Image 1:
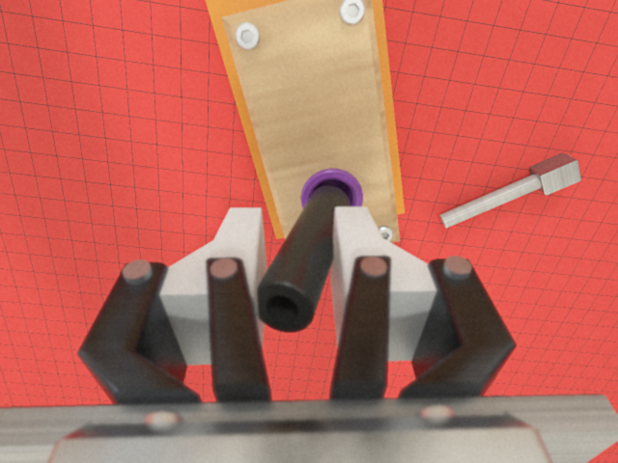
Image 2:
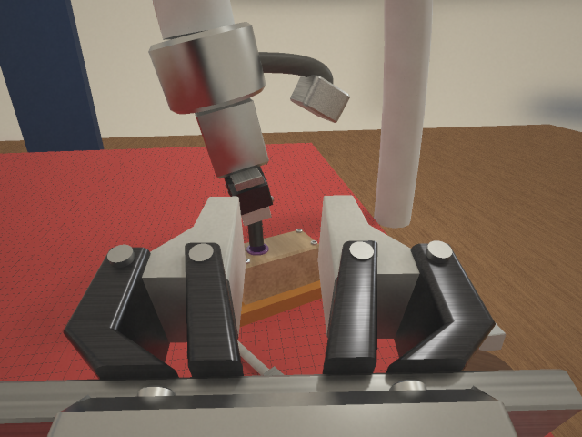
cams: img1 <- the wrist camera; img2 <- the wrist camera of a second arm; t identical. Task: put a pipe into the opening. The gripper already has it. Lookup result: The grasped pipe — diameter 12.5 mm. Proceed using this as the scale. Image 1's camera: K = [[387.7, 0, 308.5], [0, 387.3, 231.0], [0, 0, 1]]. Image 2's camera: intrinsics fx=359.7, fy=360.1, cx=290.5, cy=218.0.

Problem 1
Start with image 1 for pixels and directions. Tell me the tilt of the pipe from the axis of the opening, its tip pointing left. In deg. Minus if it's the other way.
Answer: -15

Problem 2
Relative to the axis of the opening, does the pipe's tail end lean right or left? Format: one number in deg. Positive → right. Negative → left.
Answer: -15

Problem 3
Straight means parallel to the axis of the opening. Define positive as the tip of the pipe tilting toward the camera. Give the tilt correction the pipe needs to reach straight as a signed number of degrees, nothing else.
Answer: 3

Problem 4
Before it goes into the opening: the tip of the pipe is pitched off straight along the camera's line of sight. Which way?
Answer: Away from the lens
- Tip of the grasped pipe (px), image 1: [329, 205]
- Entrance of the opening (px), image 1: [332, 200]
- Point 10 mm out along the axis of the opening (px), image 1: [335, 214]
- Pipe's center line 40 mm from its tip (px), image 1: [294, 282]
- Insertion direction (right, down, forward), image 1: [-0.03, -0.48, 0.87]
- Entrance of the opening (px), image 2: [257, 247]
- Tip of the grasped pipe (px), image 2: [256, 244]
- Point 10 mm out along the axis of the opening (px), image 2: [257, 237]
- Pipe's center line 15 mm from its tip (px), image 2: [255, 227]
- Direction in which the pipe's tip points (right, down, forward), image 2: [0.07, 0.98, 0.19]
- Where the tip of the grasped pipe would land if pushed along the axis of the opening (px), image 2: [256, 247]
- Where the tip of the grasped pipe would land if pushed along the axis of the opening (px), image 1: [328, 201]

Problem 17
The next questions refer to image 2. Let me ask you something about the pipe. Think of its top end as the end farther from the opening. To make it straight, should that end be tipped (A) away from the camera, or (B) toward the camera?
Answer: B

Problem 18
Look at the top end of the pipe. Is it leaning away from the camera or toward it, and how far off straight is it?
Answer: Away from the camera, 15 degrees
